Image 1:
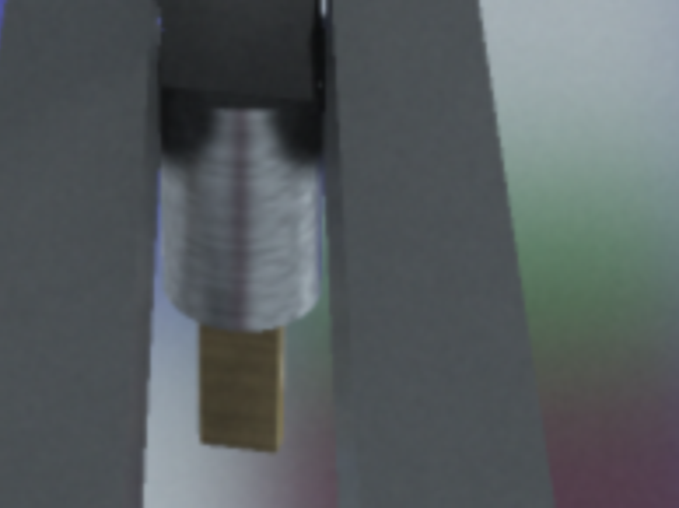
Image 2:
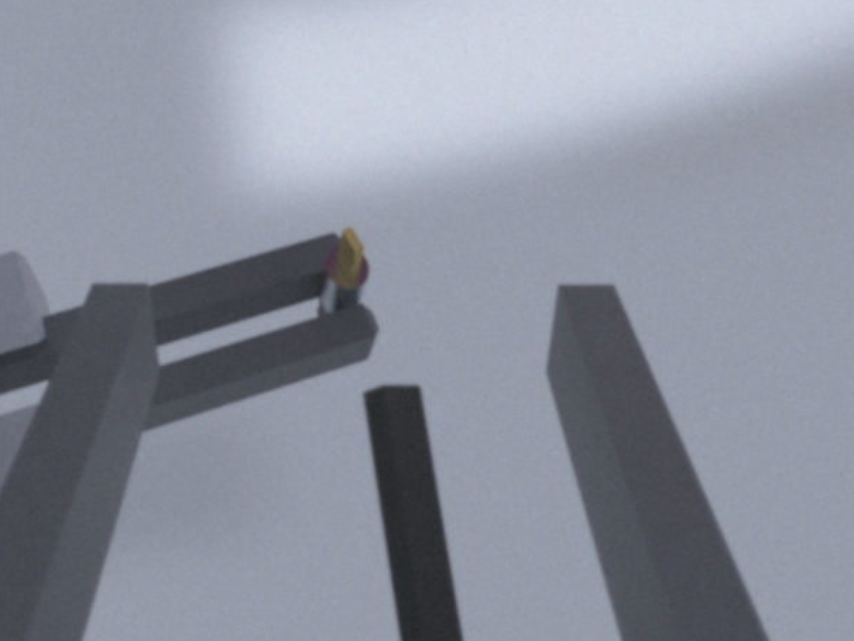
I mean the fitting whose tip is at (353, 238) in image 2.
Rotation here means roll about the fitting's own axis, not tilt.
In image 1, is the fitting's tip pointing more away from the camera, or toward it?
Away
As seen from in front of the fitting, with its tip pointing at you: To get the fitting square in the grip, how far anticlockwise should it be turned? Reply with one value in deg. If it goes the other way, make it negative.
-9.4
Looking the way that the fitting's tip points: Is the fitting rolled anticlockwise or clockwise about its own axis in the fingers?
Clockwise
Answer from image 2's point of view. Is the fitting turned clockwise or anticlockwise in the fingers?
Anticlockwise
